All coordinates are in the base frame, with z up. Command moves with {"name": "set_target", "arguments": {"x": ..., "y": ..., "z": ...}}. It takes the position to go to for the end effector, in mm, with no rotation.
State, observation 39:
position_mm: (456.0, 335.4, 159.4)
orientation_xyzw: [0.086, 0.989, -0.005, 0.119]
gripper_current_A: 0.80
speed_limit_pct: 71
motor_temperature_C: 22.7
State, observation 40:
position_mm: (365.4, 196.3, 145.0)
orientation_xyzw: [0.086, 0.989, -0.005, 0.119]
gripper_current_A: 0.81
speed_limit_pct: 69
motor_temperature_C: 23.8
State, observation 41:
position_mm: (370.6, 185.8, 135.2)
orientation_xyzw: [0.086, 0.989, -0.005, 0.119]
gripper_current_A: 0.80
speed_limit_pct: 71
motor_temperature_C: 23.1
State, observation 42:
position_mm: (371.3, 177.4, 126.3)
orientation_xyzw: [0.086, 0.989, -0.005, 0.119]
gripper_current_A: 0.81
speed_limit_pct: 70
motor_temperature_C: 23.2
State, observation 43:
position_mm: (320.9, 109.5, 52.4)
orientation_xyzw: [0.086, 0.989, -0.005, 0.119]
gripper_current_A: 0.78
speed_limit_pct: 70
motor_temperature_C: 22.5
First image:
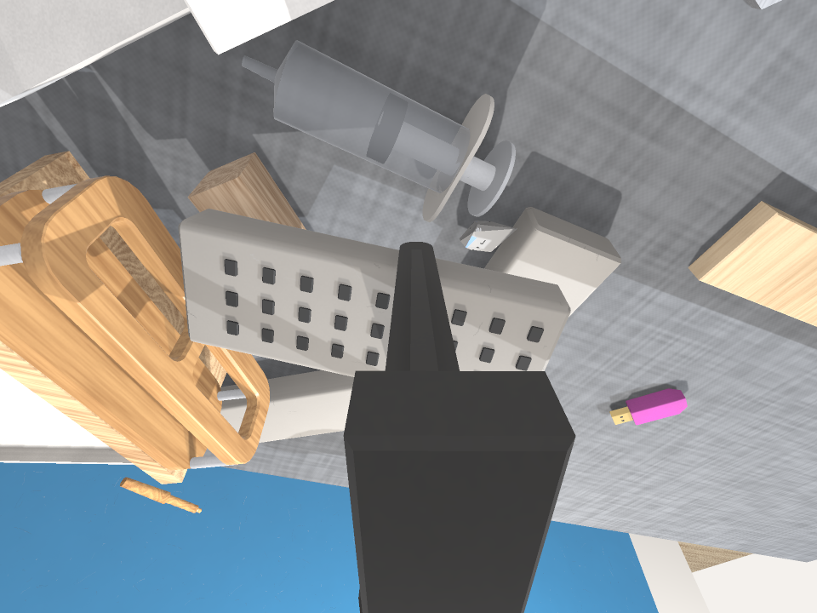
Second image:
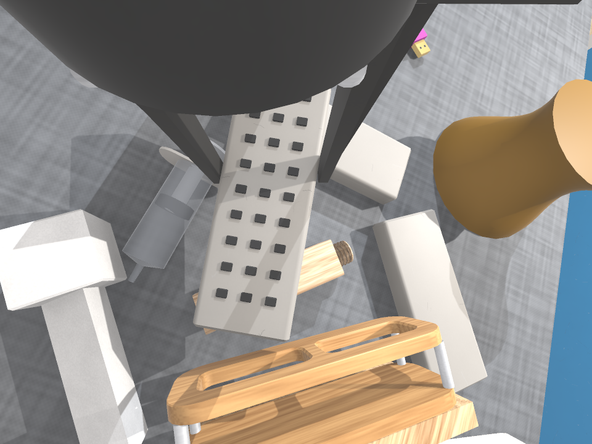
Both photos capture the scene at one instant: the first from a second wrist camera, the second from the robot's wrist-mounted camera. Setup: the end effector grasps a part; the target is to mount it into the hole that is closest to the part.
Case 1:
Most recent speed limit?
70%
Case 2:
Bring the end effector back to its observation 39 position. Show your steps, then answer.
Now at (320.9, 109.5, 52.4)
Move by (135.1, 225.9, 107.0)
x: 320.9 + 135.1 = 456.0
y: 109.5 + 225.9 = 335.4
z: 52.4 + 107.0 = 159.4
=> {"name": "set_target", "arguments": {"x": 456.0, "y": 335.4, "z": 159.4}}
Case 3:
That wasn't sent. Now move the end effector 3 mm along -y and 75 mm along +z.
{"name": "set_target", "arguments": {"x": 320.9, "y": 106.5, "z": 127.4}}
